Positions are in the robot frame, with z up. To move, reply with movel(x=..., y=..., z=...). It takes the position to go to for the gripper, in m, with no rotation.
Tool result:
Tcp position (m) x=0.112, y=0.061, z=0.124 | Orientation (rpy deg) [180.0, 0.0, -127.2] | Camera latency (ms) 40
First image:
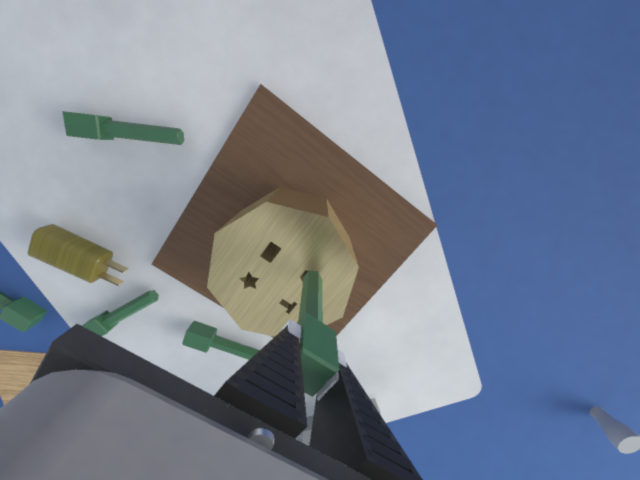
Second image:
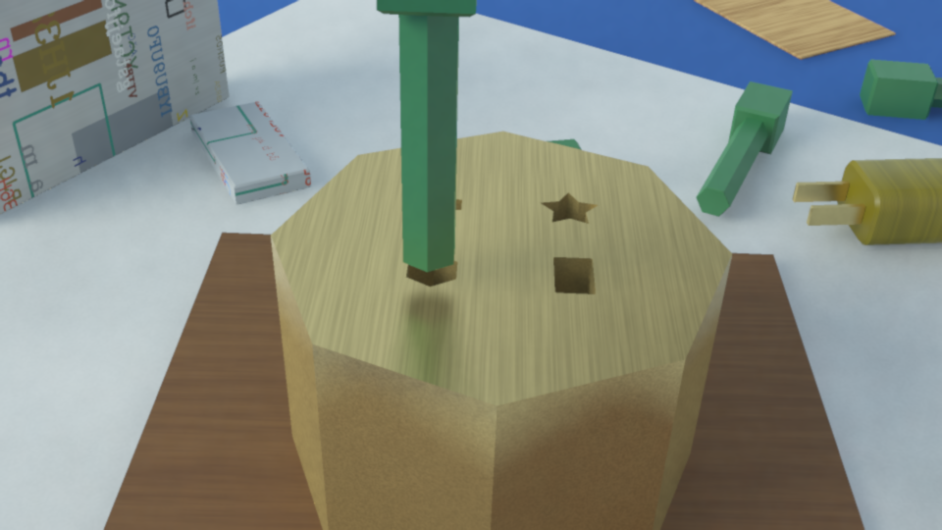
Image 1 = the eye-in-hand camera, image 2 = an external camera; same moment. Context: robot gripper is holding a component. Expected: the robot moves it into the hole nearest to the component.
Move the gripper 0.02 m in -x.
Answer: movel(x=0.092, y=0.061, z=0.124)
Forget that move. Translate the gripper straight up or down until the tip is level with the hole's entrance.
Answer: movel(x=0.112, y=0.061, z=0.118)
